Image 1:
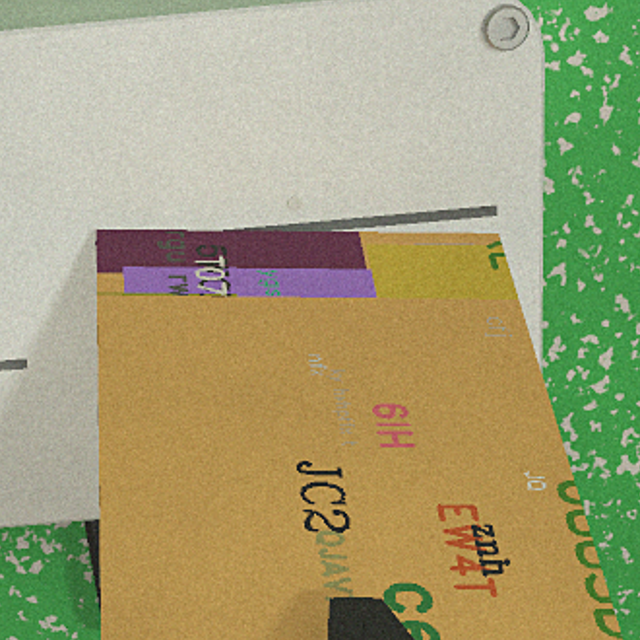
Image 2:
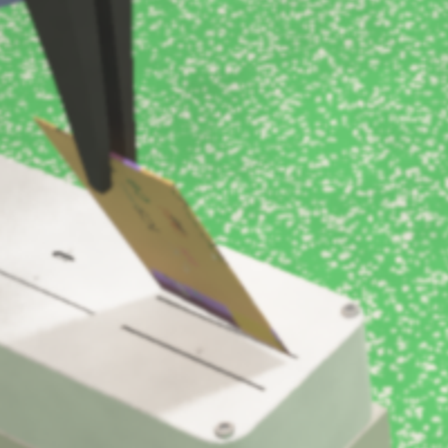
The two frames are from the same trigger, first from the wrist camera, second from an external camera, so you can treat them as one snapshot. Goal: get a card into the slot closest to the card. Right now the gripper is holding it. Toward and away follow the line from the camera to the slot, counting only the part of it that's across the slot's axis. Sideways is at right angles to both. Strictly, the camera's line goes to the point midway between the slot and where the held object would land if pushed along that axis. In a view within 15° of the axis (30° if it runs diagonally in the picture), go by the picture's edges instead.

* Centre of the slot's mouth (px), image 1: [295, 228]
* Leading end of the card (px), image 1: [296, 233]
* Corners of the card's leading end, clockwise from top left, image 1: [106, 228], [488, 232], [486, 237], [106, 233]
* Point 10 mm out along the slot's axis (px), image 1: [306, 247]
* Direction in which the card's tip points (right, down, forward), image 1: [0.02, -0.66, 0.75]
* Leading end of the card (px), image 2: [224, 321]
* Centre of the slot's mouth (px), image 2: [226, 327]
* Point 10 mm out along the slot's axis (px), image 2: [222, 301]
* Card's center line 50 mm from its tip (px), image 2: [156, 226]
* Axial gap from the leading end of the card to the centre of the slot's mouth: 2.3 mm
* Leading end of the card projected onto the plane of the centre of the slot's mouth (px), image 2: [225, 326]
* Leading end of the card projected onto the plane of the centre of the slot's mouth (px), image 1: [294, 229]

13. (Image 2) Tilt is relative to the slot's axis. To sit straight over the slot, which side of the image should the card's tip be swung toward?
Left

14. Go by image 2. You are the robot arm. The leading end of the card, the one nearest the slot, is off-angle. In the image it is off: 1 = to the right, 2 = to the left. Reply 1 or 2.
1

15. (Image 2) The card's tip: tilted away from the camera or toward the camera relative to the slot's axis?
Away

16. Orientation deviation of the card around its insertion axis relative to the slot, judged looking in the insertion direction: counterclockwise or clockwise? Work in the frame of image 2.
clockwise

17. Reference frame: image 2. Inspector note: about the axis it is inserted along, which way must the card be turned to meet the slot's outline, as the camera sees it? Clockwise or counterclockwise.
counterclockwise

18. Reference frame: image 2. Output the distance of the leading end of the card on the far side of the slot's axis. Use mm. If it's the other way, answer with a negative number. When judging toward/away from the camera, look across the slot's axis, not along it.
0.2

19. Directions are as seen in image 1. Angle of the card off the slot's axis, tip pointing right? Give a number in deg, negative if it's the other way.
12

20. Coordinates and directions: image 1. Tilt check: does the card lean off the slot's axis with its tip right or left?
Right
